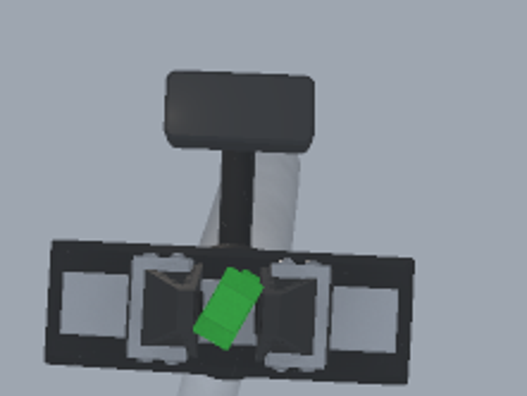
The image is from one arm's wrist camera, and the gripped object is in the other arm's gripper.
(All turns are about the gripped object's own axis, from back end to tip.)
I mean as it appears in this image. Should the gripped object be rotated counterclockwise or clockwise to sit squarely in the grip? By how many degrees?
26.7 deg counterclockwise
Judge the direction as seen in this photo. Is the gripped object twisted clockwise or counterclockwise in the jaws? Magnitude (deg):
26.7 deg clockwise
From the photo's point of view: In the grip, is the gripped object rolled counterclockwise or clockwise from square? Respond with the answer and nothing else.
clockwise
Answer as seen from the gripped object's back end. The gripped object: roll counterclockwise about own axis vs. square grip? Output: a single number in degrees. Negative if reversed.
26.7
